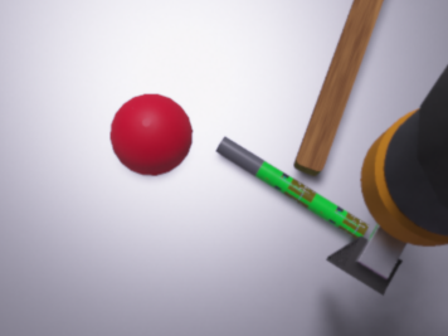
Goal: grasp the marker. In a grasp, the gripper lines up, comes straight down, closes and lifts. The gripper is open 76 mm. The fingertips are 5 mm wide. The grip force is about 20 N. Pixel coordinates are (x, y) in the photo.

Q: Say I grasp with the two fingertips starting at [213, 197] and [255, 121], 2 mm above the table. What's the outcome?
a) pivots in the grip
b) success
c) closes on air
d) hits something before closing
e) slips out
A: b
